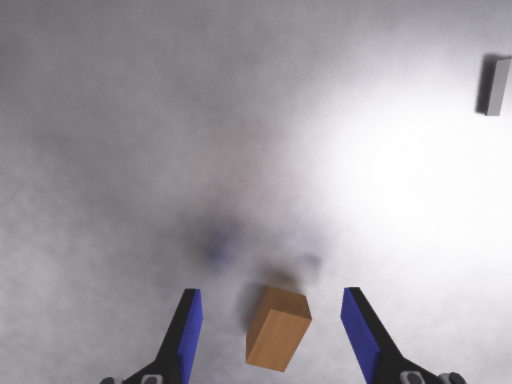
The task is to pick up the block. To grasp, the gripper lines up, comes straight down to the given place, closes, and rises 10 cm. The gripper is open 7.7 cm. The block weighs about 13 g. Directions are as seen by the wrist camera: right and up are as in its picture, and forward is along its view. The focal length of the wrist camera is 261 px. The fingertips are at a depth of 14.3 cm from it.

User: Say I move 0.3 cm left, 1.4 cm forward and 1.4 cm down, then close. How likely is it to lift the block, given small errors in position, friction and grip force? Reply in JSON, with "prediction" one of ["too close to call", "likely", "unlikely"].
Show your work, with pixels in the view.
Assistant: Open fingertips: (201, 317) and (328, 315)
Their height above the table: 1.1 cm
Way in: clear.
The fingers overlap it by 0.8 cm from their tips.
Width at the pads: 2.6 cm
Once gripped, the pads press on it head-on.
Weight: about 13 g
Center of mass: (276, 328), 1.3 cm horizontally from the middle of where it's gripped
The pads can hold that.
Answer: {"prediction": "likely"}

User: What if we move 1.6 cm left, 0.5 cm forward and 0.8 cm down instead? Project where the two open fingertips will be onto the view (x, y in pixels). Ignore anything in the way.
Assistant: (174, 314) and (310, 313)

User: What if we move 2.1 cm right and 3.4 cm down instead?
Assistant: (239, 365) and (379, 363)
